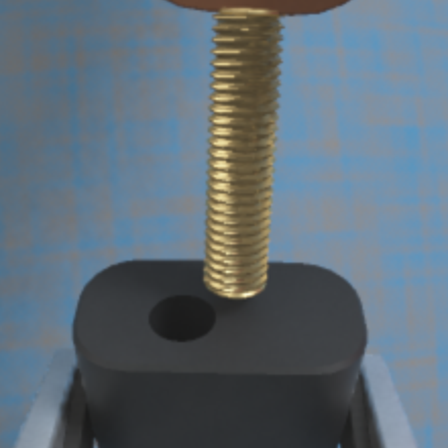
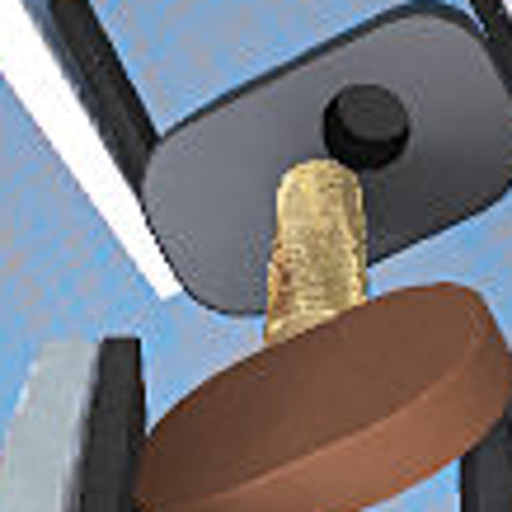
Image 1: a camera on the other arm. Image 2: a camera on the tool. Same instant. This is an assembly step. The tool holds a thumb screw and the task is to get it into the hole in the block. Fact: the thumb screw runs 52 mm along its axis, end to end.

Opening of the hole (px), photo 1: [182, 317]
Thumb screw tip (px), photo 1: [234, 283]
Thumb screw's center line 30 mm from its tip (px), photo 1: [247, 41]
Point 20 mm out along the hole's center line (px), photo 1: [178, 178]
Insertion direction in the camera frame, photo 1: [-0.03, 0.67, 0.75]
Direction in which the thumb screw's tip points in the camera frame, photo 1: [-0.04, 0.80, 0.60]
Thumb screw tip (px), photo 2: [320, 197]
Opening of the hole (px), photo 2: [365, 127]
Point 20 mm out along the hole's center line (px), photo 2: [352, 158]
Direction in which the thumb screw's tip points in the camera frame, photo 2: [0.01, -0.46, 0.89]
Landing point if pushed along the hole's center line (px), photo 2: [322, 193]
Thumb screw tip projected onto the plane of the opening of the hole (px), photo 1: [234, 298]
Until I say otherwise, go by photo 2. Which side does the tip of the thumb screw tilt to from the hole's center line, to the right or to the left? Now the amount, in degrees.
Left, 4.4 deg
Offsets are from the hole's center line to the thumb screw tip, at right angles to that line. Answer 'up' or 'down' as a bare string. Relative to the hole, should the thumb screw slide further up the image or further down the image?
up
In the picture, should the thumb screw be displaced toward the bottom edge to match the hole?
No
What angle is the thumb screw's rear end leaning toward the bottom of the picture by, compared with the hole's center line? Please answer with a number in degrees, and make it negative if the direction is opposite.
10.1
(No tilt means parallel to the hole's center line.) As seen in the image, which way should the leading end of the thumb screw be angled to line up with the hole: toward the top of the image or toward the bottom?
bottom
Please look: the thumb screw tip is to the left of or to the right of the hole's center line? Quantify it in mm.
Left, 4.0 mm
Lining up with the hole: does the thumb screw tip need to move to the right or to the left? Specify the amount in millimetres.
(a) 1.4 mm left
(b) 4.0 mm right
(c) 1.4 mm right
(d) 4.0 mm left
b
